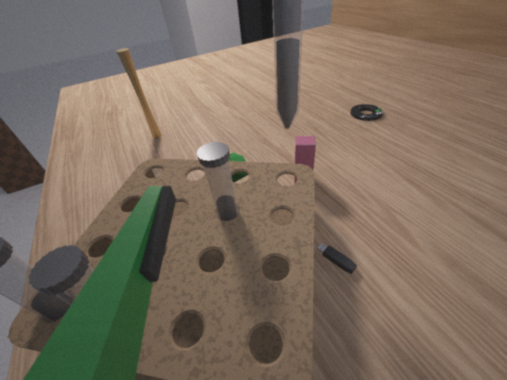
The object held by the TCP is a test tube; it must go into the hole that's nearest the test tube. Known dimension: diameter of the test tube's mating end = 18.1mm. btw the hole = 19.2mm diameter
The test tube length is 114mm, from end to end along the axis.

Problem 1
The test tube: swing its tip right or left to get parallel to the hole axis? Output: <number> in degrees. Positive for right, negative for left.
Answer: 0
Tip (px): (287, 128)
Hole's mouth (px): (287, 178)
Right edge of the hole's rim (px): (297, 178)
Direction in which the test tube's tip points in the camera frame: [0.09, 0.72, 0.69]
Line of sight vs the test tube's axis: 60 deg
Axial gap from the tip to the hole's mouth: 54.0 mm
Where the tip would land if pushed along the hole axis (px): (287, 178)
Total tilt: 0 deg
